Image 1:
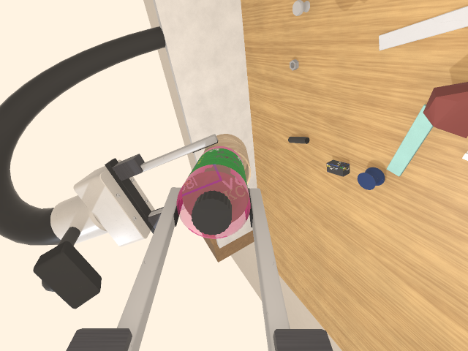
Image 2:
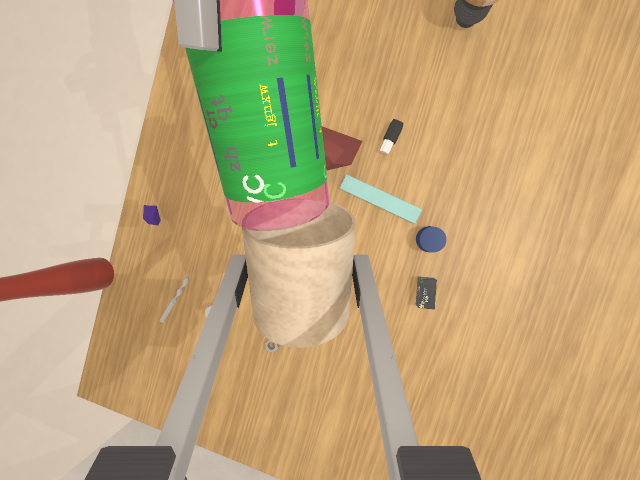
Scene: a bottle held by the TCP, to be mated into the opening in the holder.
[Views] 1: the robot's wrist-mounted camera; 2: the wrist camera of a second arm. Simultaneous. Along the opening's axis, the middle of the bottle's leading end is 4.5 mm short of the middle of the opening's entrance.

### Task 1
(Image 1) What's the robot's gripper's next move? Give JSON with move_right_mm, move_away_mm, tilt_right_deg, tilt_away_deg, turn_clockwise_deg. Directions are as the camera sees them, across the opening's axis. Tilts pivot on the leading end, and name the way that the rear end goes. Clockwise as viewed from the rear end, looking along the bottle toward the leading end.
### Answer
{"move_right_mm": 4.4, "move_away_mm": 7.0, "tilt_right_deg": 1, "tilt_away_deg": 7, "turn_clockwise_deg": 0}
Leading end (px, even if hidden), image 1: [220, 168]
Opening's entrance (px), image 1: [224, 173]
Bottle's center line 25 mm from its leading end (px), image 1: [219, 176]
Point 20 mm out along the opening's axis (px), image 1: [224, 182]
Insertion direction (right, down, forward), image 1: [0.00, -0.41, 0.91]
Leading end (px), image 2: [281, 211]
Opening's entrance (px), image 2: [299, 219]
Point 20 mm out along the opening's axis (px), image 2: [297, 178]
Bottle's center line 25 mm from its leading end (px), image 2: [271, 157]
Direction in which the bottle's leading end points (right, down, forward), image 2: [0.12, 0.89, 0.45]
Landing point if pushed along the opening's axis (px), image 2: [281, 220]
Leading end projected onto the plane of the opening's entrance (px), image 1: [220, 166]
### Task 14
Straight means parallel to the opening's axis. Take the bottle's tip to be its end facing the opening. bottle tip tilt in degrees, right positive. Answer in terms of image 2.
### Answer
7
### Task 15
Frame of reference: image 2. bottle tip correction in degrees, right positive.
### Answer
-7
